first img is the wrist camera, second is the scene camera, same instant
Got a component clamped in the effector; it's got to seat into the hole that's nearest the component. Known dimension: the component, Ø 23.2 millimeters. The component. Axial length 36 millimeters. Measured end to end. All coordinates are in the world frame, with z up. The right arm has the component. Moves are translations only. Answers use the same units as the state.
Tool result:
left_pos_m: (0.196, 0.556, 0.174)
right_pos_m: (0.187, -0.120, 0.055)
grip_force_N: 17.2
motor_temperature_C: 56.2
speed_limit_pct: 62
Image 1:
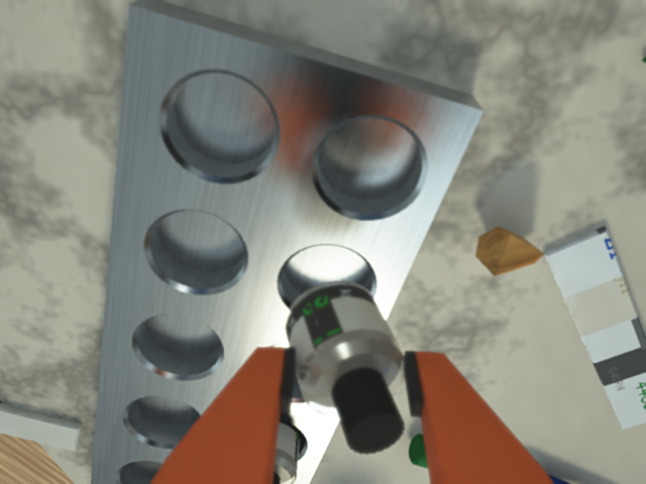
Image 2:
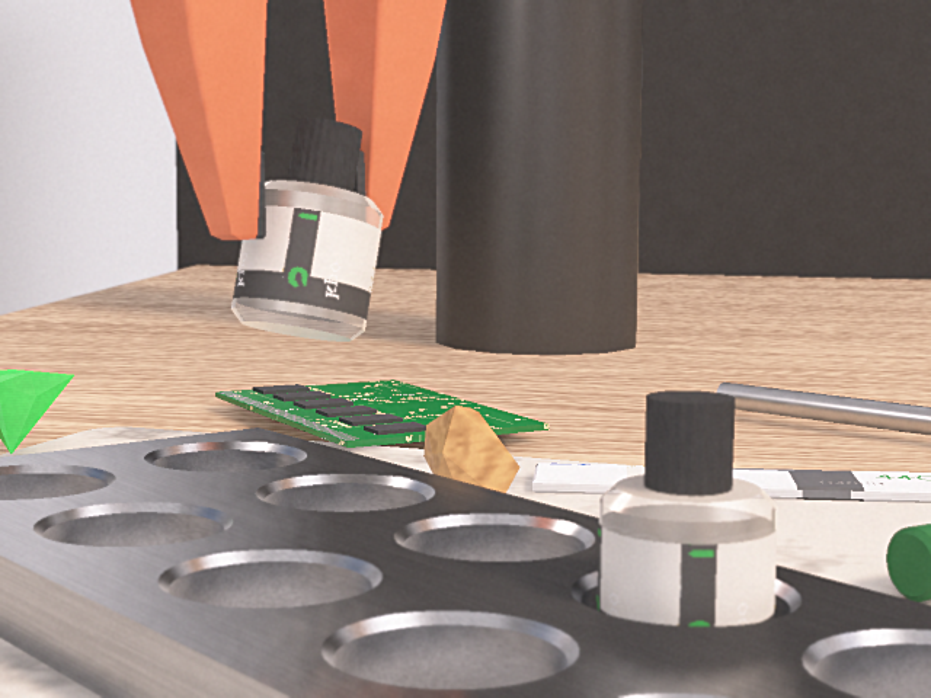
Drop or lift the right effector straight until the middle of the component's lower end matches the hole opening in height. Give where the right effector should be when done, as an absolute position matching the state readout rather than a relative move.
(0.187, -0.120, 0.029)
